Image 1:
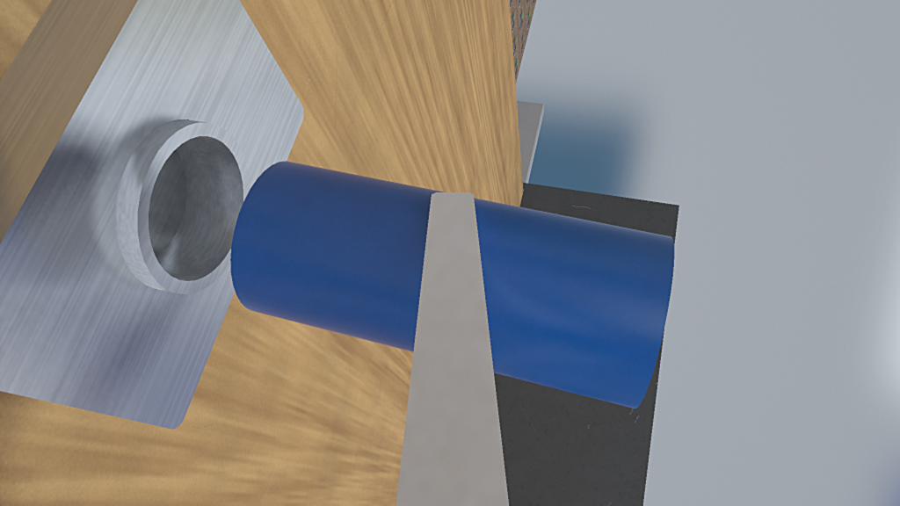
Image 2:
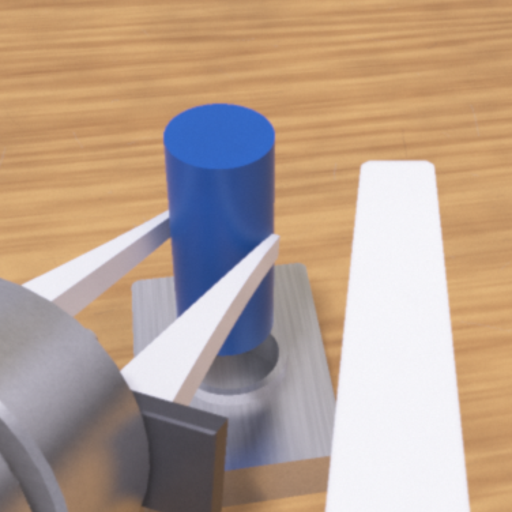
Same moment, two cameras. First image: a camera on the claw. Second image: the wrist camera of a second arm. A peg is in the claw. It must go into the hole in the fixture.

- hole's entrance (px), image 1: (201, 209)
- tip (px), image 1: (275, 236)
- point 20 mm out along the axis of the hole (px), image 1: (293, 225)
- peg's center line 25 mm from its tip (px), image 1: (402, 265)
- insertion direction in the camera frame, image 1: [-0.96, -0.17, 0.22]
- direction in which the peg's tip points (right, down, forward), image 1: [-0.96, -0.21, 0.20]
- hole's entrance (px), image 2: (233, 354)
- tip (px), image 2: (225, 320)
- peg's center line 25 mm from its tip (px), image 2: (223, 258)
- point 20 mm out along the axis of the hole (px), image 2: (229, 307)
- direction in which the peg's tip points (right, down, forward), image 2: [-0.08, 0.76, 0.64]
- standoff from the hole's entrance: 18 mm
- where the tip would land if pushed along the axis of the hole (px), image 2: (229, 362)
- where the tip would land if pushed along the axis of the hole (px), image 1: (190, 221)
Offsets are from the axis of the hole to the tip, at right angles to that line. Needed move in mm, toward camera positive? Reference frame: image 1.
-3 mm
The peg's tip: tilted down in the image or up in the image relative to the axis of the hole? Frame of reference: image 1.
up
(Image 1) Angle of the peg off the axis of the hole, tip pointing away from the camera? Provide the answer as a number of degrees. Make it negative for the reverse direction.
-1.3
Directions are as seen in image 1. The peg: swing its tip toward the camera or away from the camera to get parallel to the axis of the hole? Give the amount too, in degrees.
1.3 degrees away
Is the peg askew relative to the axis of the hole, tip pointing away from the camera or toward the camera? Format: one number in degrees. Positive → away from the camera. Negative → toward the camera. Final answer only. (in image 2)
+1.6
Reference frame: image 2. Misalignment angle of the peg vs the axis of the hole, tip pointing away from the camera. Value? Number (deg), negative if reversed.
+1.6
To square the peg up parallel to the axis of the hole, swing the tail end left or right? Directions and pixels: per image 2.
left
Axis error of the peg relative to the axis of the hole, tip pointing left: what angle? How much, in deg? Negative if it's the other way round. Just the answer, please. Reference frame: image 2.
+2.0
